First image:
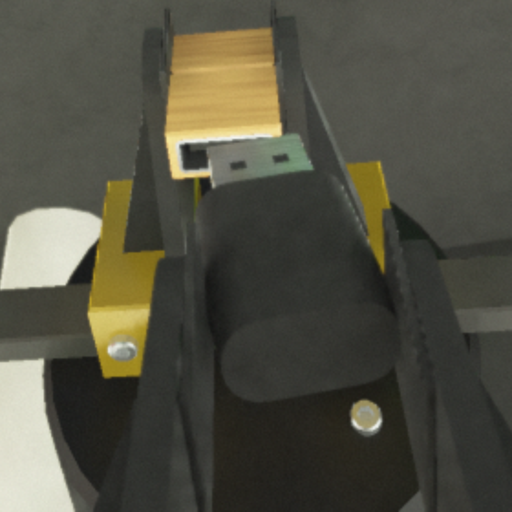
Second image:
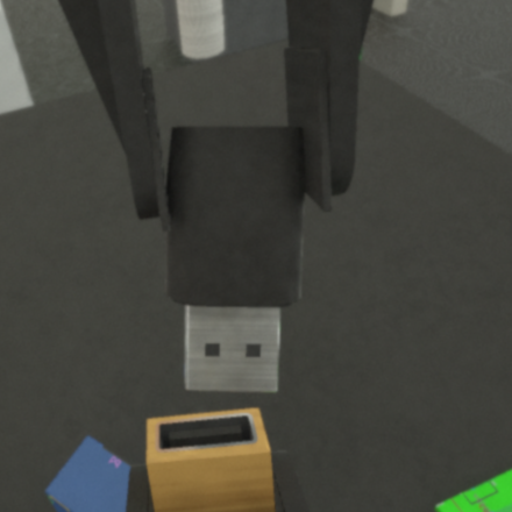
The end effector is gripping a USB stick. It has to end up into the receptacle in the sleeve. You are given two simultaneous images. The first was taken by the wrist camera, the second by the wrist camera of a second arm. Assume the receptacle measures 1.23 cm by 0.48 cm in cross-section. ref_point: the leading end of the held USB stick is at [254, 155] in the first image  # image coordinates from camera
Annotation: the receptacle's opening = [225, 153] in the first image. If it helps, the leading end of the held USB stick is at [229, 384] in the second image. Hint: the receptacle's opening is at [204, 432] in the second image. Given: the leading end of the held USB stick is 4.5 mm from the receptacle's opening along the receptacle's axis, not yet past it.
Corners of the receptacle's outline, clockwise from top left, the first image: [178, 143], [269, 136], [271, 163], [183, 170]
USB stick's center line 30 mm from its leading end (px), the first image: [302, 318]
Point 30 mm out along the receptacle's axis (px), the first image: [226, 360]
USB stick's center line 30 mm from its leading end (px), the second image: [235, 161]
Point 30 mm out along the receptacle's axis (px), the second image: [178, 220]
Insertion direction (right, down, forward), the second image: [0.14, 0.94, 0.32]
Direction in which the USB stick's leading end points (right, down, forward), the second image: [0.00, 0.99, 0.12]
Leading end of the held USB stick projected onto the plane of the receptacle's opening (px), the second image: [232, 411]
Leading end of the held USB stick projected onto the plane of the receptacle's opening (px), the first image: [253, 131]
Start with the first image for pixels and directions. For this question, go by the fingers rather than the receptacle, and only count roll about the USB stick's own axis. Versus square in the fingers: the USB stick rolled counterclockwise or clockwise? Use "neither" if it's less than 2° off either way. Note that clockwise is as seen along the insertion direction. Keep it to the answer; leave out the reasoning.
neither
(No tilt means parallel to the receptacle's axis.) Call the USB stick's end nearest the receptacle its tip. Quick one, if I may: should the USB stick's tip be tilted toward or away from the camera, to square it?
Toward
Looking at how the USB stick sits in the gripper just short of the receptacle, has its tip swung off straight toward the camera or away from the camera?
Its tip has swung 13° away from the camera.
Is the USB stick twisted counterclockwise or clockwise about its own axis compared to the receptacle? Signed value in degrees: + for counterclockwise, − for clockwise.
0
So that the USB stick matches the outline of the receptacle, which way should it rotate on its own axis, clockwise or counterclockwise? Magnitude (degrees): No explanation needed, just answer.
0°
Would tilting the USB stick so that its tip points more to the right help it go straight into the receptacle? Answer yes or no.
yes
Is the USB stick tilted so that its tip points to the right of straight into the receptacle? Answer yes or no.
no
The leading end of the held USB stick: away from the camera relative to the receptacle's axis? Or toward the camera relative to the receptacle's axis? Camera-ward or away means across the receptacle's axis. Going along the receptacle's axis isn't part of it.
Toward
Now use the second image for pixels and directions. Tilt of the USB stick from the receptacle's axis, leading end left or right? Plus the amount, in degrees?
Left, 7°
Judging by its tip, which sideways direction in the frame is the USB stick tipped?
Left
